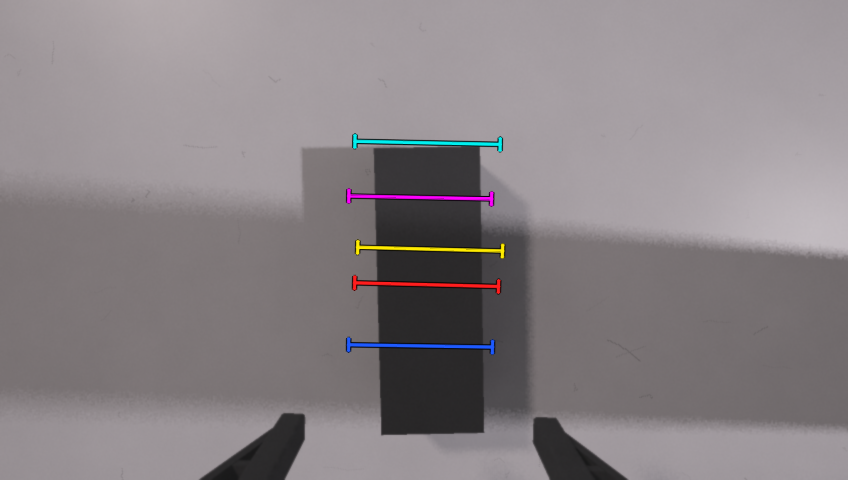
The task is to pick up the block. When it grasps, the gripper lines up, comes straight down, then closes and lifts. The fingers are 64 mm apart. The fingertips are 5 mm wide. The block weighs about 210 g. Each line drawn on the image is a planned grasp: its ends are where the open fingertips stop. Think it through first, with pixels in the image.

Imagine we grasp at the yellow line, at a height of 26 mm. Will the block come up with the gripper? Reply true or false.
Open fingertips: (357, 247) and (502, 250)
Way in: clear.
The fingers overlap it by 20 mm from their tips.
Width at the pads: 42 mm
Once gripped, the pads press on it head-on.
Weight: about 210 g
Center of mass: (429, 284), 16 mm horizontally from the middle of where it's gripped
The pads can hold that.
Answer: true
